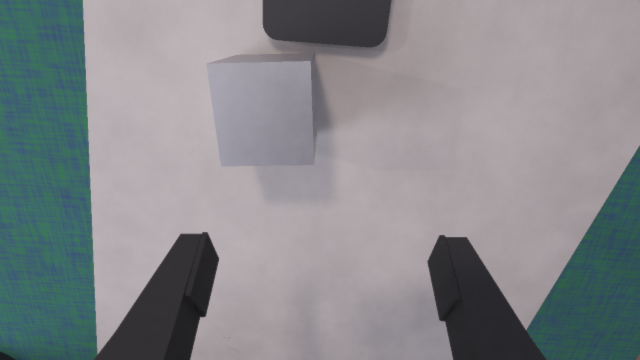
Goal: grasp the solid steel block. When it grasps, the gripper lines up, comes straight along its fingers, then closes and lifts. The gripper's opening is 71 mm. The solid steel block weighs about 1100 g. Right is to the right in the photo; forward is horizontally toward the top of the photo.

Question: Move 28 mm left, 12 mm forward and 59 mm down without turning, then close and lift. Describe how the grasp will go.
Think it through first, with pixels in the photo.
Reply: Open fingertips: [188, 151] and [339, 152]
Their height above the table: 68 mm
Way in: clear.
Between the pads: nothing. They close 7 mm short of it.
Answer: The fingers miss it, and close on air.
